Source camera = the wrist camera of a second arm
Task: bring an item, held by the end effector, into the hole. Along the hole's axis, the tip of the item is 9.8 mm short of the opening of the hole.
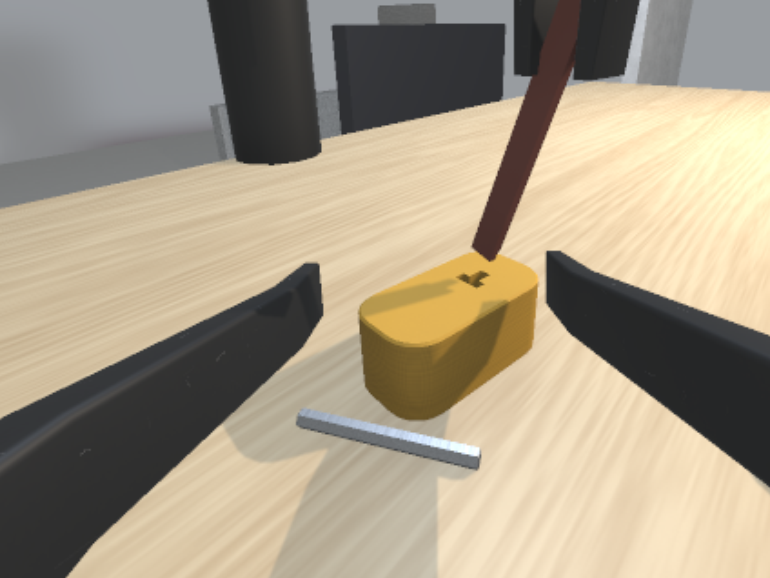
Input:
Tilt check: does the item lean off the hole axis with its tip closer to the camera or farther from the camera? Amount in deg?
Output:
7 degrees farther
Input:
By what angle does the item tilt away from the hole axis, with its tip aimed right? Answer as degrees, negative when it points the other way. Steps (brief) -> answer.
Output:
Tip at (488, 251)
50 mm back along its center line: (543, 108)
If it were straight, that would be at (494, 97)
The difference has a component of 48.5 px right
At about 3.56 px/mm, that's 48.5 / 3.56 = 13.6 mm
Its upper end leans asin(13.6 / 50) = 16° that way, so its tip points left
Answer: -16
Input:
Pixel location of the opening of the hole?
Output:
(476, 277)
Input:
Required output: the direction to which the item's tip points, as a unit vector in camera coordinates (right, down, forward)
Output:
[-0.25, 0.83, 0.50]
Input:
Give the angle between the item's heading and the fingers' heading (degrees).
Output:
17
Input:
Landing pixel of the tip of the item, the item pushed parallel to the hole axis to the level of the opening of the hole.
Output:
(487, 277)
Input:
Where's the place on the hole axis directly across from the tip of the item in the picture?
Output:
(476, 251)
